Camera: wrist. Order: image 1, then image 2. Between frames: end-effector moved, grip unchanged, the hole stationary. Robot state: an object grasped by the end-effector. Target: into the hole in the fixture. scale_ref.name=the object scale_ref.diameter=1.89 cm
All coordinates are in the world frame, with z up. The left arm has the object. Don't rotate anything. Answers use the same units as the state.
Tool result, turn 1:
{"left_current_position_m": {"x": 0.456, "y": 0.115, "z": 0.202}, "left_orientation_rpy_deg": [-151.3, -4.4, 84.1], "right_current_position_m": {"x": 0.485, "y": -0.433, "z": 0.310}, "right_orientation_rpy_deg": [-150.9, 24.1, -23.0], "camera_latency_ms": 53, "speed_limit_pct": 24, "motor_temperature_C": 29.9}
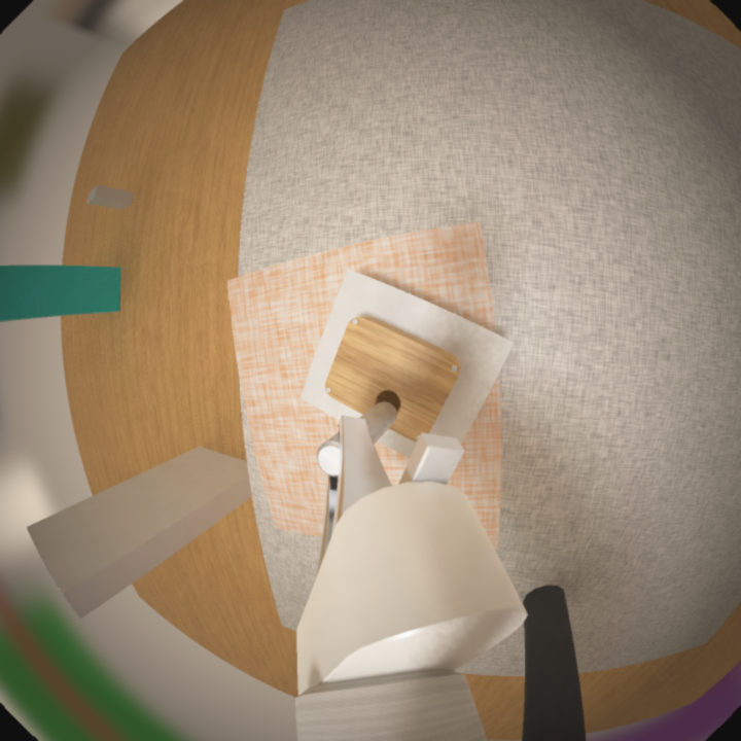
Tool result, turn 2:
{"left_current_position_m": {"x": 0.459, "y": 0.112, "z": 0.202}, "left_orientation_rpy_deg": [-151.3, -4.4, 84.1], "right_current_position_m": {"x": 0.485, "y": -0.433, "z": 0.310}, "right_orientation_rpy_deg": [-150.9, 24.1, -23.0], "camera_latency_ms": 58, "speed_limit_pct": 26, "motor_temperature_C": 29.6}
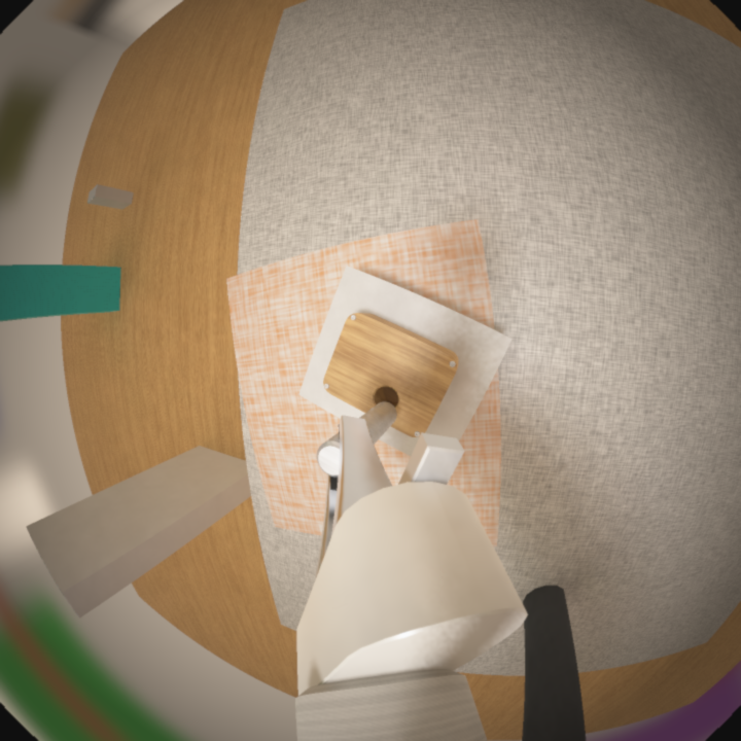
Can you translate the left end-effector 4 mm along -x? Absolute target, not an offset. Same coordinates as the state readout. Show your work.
Now at {"x": 0.459, "y": 0.112, "z": 0.202}
Move by {"x": -0.004, "y": 0.000, "z": 0.000}
x: 0.459 - 0.004 = 0.455
y: 0.112 + 0.000 = 0.112
z: 0.202 + 0.000 = 0.202
Answer: {"x": 0.455, "y": 0.112, "z": 0.202}
